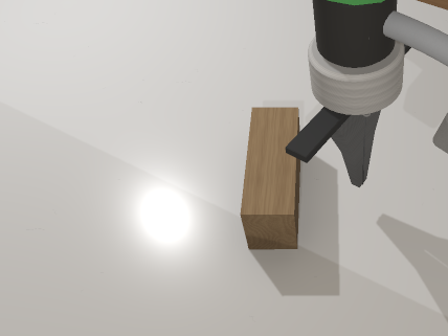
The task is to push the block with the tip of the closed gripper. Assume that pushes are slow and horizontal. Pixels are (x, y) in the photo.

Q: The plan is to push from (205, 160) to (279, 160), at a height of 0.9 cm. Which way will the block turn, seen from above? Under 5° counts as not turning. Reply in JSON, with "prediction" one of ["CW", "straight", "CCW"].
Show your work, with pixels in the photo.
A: In the photo, it goes mostly right.
The center of mass is at (274, 176). Projected to the push's height, it's at (275, 187).
The push's line passes above the center of mass.
Pushing right, above the center of mass, turns it clockwise.
Answer: {"prediction": "CW"}
